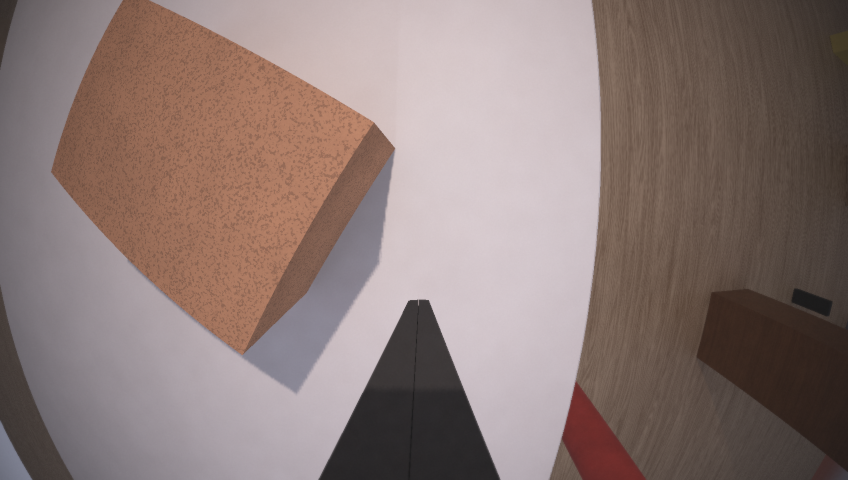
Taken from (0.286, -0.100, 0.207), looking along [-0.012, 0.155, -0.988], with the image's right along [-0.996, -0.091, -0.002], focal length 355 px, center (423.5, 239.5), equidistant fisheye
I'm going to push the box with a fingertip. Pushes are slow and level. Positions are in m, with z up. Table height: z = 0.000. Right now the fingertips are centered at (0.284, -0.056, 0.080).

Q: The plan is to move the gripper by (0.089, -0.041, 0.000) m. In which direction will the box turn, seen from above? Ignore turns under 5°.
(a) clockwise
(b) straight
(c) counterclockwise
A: b

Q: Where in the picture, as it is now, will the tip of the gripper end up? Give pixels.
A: (210, 179)

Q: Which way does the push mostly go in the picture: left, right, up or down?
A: left

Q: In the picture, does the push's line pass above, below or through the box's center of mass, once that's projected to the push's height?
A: Through it
